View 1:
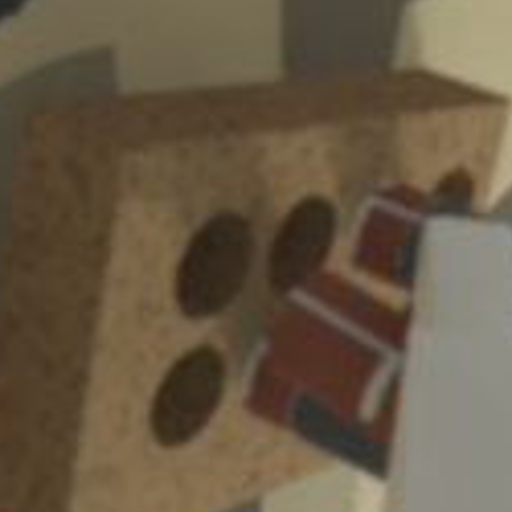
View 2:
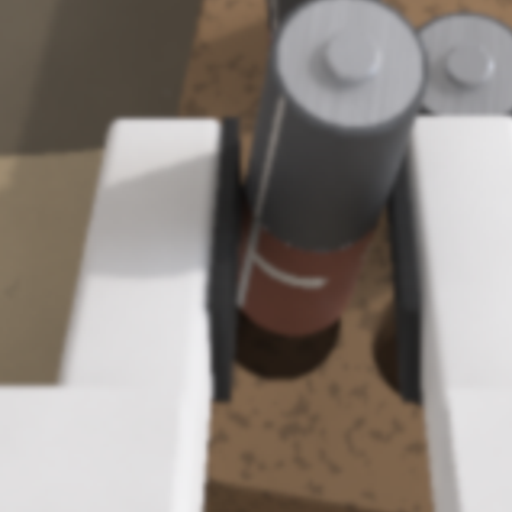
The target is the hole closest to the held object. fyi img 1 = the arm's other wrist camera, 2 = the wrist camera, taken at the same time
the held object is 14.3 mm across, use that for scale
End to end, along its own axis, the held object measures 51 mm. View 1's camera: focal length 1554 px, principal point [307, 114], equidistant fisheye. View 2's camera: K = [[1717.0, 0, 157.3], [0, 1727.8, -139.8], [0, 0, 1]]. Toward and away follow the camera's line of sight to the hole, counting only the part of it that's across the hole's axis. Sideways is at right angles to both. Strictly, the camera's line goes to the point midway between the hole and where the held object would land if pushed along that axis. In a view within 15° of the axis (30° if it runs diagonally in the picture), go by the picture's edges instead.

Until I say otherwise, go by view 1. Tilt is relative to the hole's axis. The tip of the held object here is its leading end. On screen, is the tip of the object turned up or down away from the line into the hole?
up
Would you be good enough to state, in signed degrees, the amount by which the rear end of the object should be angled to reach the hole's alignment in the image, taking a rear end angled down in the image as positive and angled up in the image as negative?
-6°
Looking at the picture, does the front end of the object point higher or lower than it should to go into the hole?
higher
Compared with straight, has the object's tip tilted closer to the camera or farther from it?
Closer to the camera.
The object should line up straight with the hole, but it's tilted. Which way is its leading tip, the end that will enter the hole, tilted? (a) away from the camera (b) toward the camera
b
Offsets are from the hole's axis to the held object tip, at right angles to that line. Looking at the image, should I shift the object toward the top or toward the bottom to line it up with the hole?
Shift it toward the top of the image.
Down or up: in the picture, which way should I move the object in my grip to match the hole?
up
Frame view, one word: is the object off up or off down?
down
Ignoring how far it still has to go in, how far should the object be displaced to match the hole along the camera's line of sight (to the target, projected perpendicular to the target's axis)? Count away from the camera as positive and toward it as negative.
-1.1 mm
